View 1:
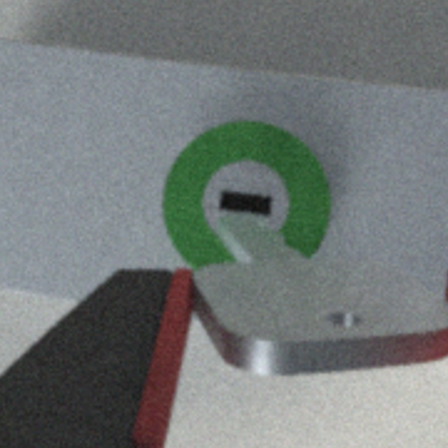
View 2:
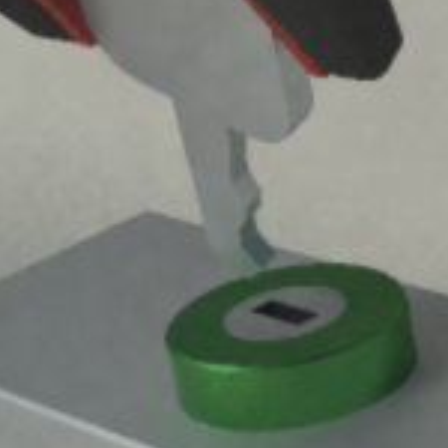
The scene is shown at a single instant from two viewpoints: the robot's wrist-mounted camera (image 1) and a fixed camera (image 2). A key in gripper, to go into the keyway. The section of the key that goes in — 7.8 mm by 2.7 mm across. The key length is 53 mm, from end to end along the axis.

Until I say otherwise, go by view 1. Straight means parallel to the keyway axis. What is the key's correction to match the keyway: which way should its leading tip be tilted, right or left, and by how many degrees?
Right, 18.2 degrees
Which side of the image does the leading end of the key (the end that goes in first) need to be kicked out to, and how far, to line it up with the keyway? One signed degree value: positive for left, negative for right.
-18.2°
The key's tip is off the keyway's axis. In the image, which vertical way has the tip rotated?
Up
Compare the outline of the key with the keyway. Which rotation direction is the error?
Counterclockwise
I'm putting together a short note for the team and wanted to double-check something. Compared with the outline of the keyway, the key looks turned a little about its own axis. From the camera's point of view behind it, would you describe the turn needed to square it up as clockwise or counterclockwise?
Clockwise
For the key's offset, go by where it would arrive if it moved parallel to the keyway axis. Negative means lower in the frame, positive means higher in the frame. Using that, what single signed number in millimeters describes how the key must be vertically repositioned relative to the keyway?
+3.4 mm
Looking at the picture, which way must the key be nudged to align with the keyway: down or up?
Up
